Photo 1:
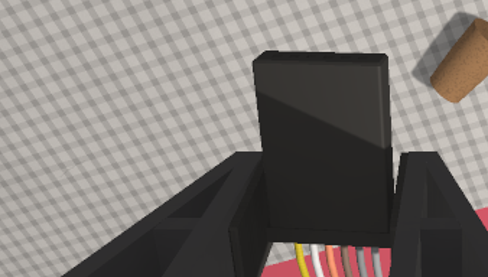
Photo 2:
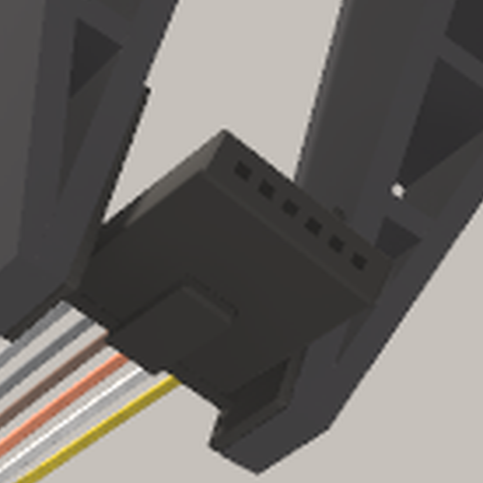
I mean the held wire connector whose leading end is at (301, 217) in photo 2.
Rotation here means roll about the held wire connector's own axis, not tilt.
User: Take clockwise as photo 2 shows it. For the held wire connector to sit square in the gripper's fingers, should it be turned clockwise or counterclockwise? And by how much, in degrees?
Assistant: Counterclockwise, 7°
